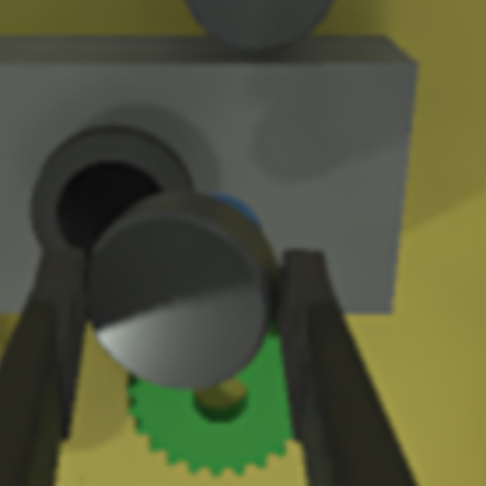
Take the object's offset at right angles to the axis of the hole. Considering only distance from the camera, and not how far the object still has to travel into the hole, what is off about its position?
It is too close to the camera
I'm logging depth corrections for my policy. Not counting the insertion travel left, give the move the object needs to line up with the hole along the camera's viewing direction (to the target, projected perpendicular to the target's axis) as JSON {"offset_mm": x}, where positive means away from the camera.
{"offset_mm": 2.2}
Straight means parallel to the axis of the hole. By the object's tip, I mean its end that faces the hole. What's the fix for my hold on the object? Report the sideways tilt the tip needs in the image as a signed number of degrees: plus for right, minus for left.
-15°
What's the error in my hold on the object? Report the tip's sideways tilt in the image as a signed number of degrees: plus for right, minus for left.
15°
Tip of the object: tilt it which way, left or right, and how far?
15° to the left
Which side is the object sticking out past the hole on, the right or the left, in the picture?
right
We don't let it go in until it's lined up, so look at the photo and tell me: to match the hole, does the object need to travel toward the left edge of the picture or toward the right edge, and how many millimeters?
Toward the left edge, 21.8 mm
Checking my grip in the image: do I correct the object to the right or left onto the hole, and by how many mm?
Left, 21.8 mm
